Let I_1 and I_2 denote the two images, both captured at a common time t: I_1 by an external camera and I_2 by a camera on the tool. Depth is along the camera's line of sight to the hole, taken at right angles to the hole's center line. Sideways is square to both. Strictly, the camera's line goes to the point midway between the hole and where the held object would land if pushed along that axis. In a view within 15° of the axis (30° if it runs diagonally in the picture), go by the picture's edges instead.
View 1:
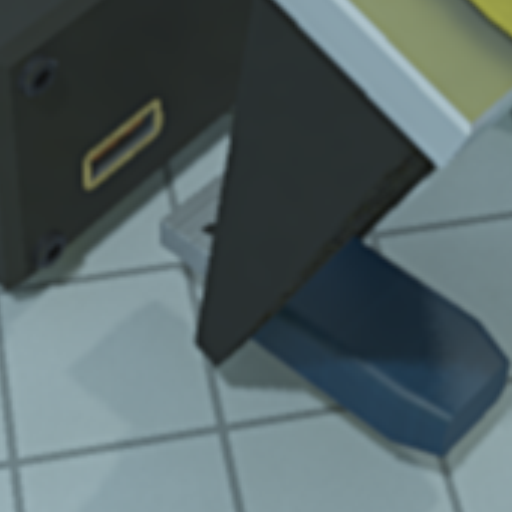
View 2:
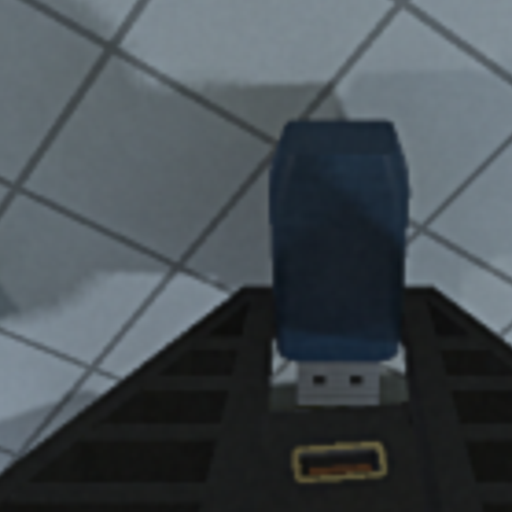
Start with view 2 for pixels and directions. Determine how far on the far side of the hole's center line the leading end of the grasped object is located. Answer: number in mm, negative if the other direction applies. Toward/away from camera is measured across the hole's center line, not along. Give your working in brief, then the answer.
View 2: tip at [338, 395], hole at [339, 461]
View 1: tip at [190, 207], hole at [122, 144]
Let g be the gap along the axis, d the offset away from view 2's camera, and s the offset to the right in view 2
s ≈ -0.3 mm
In view 2 it looks 9.7 mm out along the axis: 0.62 g + 0.79 d = 9.7
In view 1 it looks 11.7 mm out along the axis: 0.89 g + 0.37 d - 0.28 s = 11.7
Solving: g = 11.8 mm, d = 3.0 mm
Answer: 3.0
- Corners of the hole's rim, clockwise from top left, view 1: [88, 159], [155, 105], [155, 130], [90, 184]
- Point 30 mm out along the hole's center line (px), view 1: [298, 267]
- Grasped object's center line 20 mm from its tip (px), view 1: [309, 291]
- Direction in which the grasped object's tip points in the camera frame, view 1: [-0.77, -0.44, 0.47]
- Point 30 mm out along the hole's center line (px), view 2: [340, 321]
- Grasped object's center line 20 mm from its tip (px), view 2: [338, 296]
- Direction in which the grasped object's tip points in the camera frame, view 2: [0.00, 0.75, 0.66]
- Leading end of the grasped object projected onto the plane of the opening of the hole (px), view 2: [337, 446]
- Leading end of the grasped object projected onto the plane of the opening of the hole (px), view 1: [123, 160]
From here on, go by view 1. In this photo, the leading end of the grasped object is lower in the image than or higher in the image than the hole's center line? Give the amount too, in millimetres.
1.6 mm lower
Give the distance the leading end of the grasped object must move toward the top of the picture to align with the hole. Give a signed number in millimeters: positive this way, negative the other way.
1.6
